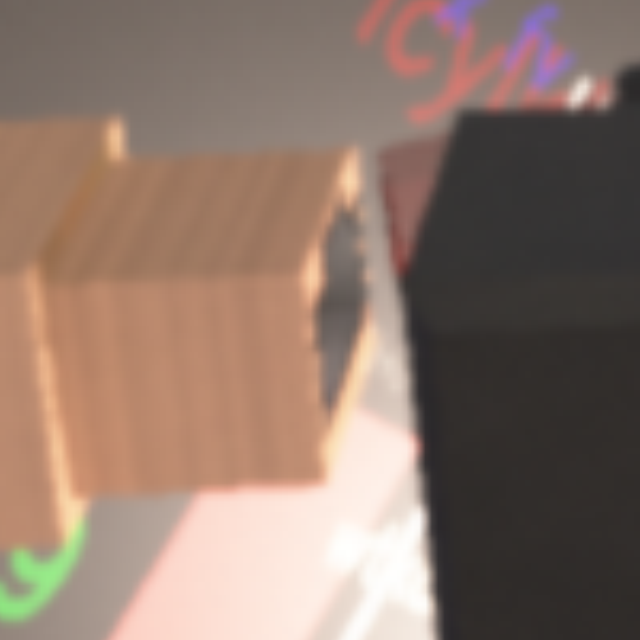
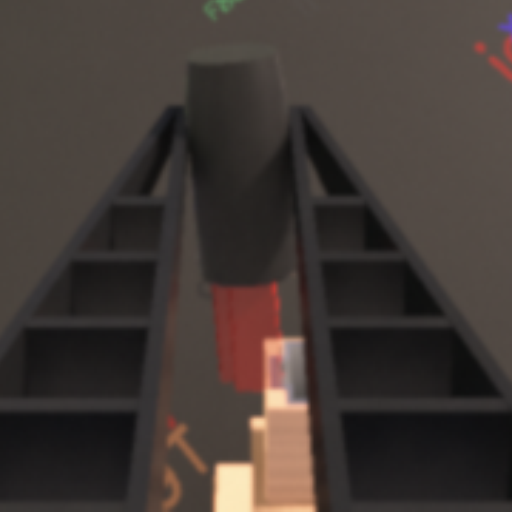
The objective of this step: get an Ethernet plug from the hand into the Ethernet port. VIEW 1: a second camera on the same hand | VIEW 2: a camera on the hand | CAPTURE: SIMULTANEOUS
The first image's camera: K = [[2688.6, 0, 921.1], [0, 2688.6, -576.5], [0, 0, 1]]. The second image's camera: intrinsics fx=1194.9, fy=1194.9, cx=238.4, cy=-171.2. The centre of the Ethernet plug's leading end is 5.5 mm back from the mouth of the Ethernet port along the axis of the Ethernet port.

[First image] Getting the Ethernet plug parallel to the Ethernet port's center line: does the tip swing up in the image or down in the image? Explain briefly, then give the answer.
Tip at (395, 248)
10 mm back along its center line: (557, 210)
If it were straight, that would be at (558, 240)
The difference has a component of 31.2 px up in the image
At about 16.97 px/mm, that's 31.2 / 16.97 = 1.8 mm
Its rear end leans asin(1.8 / 10) = 10° that way, so its tip points down in the image
Answer: Up
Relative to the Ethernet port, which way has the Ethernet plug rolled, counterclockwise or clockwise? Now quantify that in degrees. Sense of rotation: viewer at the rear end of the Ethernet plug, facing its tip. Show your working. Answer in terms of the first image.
Across its tip, its midline runs from (382, 183) to (407, 311)
Matched to the Ethernet port, that would run from (382, 183) to (407, 311)
So it's rolled about 0°
Answer: 0 deg
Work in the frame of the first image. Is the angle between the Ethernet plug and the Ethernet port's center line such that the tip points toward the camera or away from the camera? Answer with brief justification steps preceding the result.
If it were straight, the Ethernet plug would be seen about 79° from end-on
It's seen about 87° from end-on
Its rear end leans 87 - 79 = 8° away from the camera, so its tip points toward the camera
Answer: Toward
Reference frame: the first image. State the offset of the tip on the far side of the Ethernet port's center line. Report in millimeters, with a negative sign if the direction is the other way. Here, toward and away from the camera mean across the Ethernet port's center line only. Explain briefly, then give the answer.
The first image: tip at (395, 248), Ethernet port at (341, 311)
The second image: tip at (259, 372), Ethernet port at (315, 372)
Let g be the gap along the axis, d the offset away from the first image's camera, and s the offset downward in the first image
s ≈ -3.7 mm
In the first image it looks 3.1 mm out along the axis: 0.98 g + 0.21 d = 3.1
In the second image it looks -8.0 mm across the axis (right is positive): 0.45 d + 0.89 s = -8.0
Solving: g = 5.4 mm, d = -10.5 mm
Answer: -10.5
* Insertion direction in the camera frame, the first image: [-1.00, 0.04, 0.00]
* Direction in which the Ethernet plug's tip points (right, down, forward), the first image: [-0.97, 0.18, -0.19]
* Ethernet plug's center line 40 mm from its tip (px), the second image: (234, 93)
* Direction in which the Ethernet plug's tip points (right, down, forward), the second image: [0.09, 1.00, 0.01]
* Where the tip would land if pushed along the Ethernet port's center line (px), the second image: (259, 405)
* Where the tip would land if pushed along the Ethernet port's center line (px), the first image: (304, 252)
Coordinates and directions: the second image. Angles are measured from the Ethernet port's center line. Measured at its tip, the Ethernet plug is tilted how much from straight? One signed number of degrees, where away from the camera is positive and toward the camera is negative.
-12°
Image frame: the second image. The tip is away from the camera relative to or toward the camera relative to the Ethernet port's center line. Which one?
Toward
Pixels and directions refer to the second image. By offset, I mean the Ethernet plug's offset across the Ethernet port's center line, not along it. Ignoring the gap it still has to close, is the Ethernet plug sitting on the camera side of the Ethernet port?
Yes
